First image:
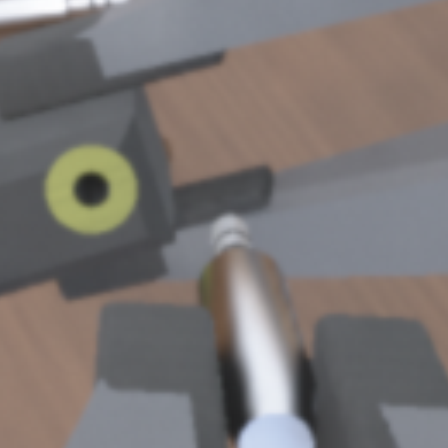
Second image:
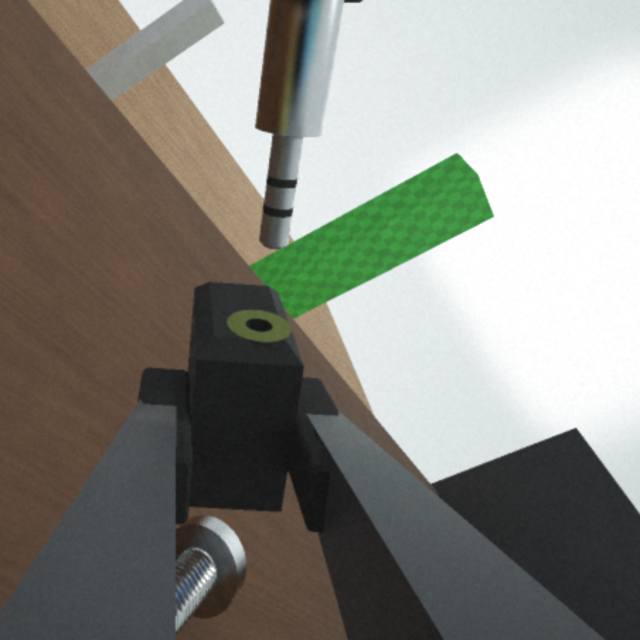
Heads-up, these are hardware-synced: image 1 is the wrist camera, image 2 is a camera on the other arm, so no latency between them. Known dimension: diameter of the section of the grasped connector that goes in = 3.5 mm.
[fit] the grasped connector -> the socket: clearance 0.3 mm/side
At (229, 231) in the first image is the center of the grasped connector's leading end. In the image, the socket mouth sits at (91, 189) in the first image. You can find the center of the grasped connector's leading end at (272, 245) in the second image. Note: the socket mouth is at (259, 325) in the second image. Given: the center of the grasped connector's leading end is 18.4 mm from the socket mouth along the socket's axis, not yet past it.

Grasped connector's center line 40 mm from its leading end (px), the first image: (275, 447)
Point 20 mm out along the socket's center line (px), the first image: (84, 260)
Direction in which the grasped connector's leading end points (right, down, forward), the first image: [-0.04, -0.14, 0.99]
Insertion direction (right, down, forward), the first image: [-0.02, -0.15, 0.99]
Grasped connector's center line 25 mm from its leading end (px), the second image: (302, 27)
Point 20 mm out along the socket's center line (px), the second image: (274, 201)
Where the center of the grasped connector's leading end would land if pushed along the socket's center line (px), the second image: (256, 376)
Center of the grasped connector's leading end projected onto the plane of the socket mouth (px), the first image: (217, 169)

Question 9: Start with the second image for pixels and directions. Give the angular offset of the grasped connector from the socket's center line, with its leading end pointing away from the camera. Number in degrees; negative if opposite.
1

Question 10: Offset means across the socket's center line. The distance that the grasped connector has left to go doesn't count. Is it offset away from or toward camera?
Toward

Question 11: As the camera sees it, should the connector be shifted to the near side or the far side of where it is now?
the far side

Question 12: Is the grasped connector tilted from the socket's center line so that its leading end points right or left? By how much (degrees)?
Left, 1°

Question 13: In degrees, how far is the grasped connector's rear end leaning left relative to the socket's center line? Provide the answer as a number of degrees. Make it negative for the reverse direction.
-1
